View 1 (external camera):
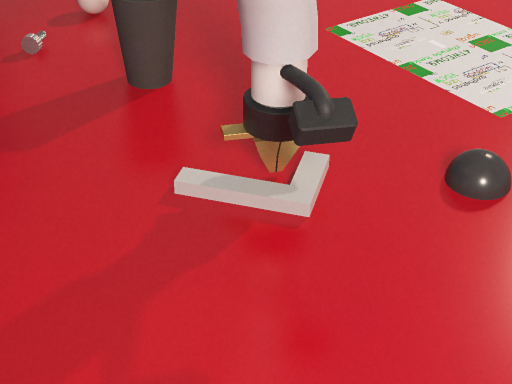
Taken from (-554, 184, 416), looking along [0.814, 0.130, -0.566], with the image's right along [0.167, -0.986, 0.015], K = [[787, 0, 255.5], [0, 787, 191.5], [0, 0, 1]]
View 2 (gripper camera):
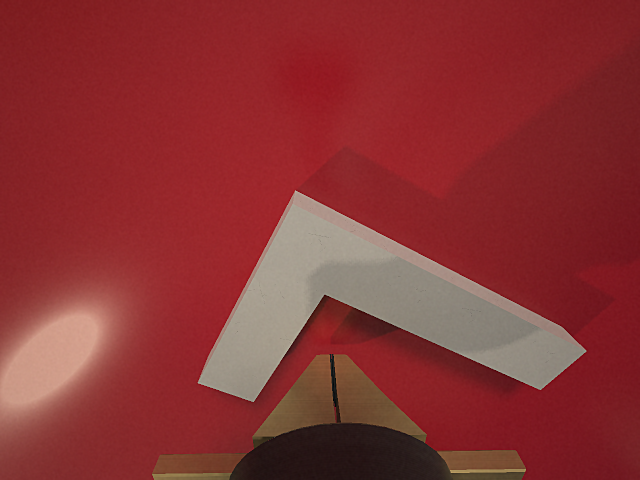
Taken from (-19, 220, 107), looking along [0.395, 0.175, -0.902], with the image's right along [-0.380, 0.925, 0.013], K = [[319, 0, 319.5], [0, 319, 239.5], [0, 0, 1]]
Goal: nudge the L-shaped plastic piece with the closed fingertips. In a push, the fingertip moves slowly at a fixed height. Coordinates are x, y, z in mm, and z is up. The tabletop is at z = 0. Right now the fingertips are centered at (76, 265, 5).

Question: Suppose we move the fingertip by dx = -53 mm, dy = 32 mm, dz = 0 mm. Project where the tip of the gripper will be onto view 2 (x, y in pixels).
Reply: (463, 283)

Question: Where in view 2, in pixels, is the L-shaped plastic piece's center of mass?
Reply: (372, 309)

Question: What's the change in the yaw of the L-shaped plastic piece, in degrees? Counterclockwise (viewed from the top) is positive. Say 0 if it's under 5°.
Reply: 22
